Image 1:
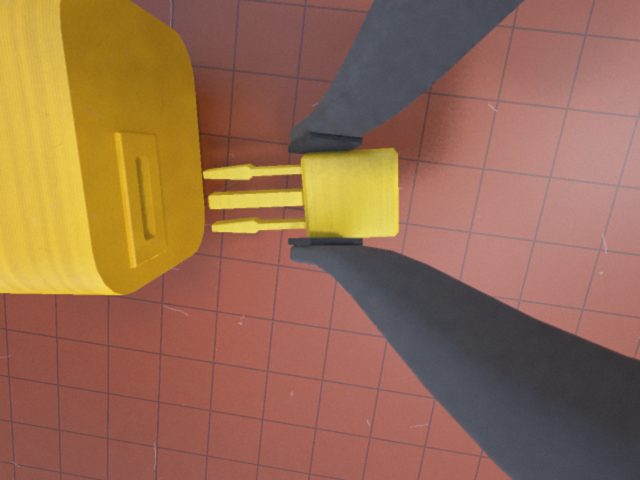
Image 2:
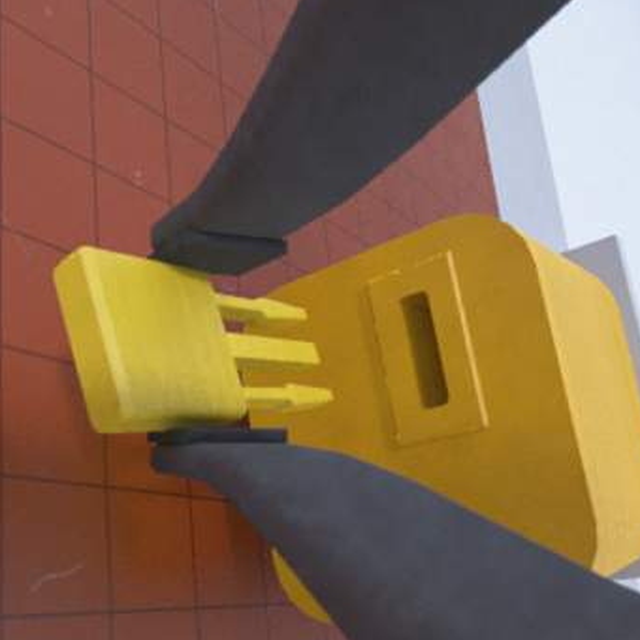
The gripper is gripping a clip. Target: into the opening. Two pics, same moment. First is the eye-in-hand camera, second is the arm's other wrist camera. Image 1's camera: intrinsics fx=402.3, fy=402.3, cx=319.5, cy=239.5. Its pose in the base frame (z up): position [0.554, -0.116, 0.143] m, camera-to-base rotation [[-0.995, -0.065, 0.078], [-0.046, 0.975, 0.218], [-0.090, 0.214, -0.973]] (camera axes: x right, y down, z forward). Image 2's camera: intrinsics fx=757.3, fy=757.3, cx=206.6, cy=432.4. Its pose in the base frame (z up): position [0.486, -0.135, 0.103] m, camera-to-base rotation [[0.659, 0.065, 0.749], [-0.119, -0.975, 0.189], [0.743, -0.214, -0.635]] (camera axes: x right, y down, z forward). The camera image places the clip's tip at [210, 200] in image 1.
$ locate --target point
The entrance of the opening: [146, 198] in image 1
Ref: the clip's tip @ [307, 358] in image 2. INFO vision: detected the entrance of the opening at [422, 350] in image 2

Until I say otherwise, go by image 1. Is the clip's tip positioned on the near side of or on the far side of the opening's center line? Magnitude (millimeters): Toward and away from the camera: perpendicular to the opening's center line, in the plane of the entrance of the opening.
16 mm to the far side

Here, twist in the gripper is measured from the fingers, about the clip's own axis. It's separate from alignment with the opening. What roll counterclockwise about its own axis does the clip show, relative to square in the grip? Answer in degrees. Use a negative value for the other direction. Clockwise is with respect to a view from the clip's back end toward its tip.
19.1

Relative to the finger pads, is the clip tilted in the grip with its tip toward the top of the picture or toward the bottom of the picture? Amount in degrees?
1.7° down

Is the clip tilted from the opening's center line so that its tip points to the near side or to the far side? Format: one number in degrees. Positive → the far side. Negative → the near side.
1.4

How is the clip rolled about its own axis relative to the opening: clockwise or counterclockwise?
Counterclockwise

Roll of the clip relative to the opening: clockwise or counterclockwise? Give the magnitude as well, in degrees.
6.7° counterclockwise

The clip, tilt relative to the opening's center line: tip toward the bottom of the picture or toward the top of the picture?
Down

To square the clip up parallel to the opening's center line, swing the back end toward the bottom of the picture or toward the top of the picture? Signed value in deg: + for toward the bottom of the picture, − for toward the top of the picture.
2.0
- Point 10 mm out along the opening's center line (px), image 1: [187, 198]
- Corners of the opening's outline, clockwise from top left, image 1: [135, 156], [147, 156], [156, 236], [144, 241]
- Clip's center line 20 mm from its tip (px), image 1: [283, 197]
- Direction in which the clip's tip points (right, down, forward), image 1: [-0.99, 0.03, 0.12]
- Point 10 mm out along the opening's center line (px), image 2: [394, 345]
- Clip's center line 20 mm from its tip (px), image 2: [237, 352]
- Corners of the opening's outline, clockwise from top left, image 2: [395, 300], [426, 288], [450, 403], [418, 411]
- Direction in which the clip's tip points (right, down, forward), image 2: [0.63, -0.03, 0.78]
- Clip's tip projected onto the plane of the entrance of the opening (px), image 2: [337, 362]
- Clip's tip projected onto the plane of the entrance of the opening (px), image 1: [177, 200]
